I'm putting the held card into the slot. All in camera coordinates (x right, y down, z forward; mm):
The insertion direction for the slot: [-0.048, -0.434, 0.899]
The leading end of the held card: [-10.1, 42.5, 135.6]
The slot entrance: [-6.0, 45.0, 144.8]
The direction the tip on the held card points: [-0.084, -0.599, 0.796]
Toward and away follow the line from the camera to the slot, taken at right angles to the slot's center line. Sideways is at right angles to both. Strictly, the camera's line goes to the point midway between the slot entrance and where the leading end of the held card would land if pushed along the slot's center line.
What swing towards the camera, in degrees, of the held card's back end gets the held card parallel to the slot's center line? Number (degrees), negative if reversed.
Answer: 11
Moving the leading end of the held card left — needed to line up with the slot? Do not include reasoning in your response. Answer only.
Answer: No
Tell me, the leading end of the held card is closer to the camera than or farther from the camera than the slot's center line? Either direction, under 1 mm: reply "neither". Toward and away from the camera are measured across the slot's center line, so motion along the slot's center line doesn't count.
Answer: Closer
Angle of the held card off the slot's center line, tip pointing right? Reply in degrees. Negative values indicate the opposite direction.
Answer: -2
